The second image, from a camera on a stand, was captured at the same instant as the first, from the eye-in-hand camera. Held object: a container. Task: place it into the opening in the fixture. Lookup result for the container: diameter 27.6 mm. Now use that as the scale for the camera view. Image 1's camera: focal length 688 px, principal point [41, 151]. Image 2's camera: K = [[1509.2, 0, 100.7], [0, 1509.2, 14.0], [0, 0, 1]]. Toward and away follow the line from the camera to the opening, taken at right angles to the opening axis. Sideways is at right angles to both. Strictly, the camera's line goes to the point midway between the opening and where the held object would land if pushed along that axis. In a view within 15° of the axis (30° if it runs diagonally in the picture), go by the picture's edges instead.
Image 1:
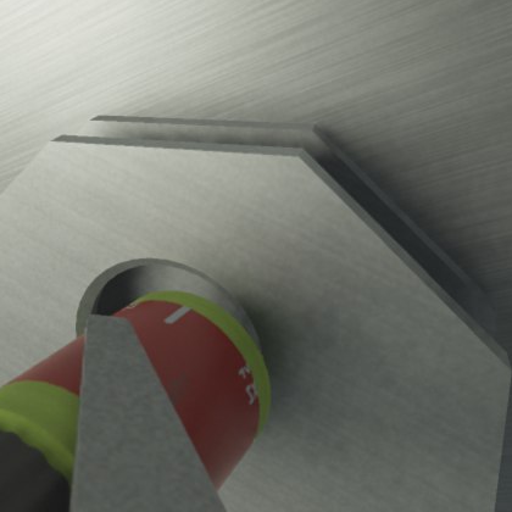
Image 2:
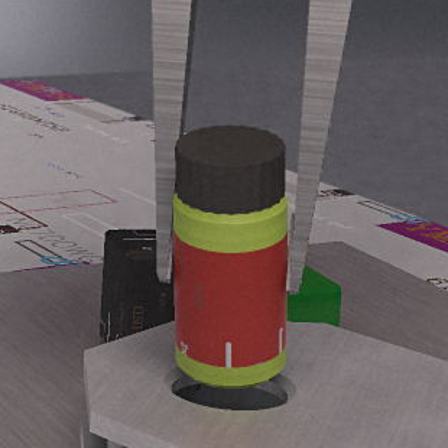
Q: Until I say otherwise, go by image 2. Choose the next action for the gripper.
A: Tilt the container's back end 3° to the right and 11° further from the camera, pivoting on its leading end. Shift the container 6 mm nearer to the camera. Then slide it straight in.
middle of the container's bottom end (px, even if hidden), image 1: [190, 368]
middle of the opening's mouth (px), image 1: [163, 348]
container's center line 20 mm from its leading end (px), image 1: [129, 425]
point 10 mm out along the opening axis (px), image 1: [144, 379]
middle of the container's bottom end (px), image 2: [230, 363]
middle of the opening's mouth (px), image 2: [229, 384]
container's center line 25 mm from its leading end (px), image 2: [230, 273]
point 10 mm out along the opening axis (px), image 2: [232, 345]
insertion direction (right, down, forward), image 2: [-0.05, 0.99, 0.13]
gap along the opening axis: 3 mm
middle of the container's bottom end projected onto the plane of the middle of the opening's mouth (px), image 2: [229, 376]
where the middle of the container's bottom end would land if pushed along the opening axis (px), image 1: [196, 358]
